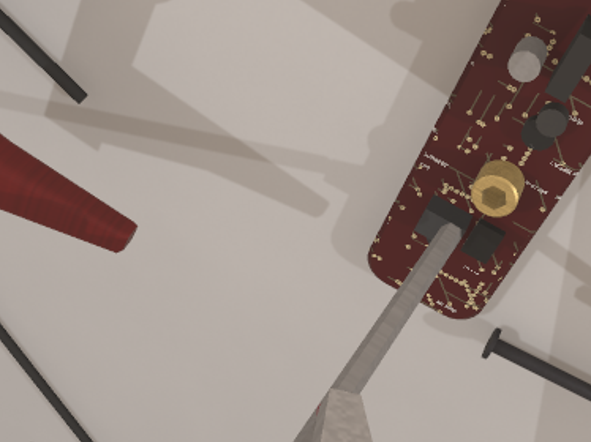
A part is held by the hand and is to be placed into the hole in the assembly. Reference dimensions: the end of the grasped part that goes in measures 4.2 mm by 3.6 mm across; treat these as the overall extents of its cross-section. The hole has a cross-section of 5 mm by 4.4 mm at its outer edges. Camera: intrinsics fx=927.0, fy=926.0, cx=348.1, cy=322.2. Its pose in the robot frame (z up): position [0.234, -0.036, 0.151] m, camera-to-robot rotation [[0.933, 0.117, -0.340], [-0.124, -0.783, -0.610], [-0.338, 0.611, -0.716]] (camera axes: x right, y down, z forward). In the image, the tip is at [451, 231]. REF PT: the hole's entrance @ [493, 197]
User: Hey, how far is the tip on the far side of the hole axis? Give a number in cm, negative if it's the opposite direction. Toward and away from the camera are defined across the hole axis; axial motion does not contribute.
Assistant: +0.9

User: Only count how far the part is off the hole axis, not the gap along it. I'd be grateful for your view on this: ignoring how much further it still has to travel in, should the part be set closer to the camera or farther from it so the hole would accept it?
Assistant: closer
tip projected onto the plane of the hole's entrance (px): [455, 224]

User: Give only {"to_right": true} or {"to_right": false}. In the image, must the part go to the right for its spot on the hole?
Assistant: {"to_right": true}

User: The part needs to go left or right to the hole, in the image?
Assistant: Right
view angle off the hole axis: 34°

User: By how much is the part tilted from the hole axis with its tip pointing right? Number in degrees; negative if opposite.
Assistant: +5
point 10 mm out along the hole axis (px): [480, 227]
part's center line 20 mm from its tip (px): [410, 293]

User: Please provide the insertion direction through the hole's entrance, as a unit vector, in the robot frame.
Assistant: [0.00, 0.00, -1.00]
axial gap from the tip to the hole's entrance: 0.2 cm

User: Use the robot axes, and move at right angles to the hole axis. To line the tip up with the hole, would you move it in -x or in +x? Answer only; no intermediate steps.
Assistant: +x

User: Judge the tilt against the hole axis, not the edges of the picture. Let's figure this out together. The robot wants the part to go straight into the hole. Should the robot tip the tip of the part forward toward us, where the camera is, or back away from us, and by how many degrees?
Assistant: Back away from us, 2 degrees.

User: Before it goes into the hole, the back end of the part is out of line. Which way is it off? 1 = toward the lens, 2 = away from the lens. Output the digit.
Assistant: 2
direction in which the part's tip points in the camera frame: [0.43, -0.59, 0.68]
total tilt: 6°
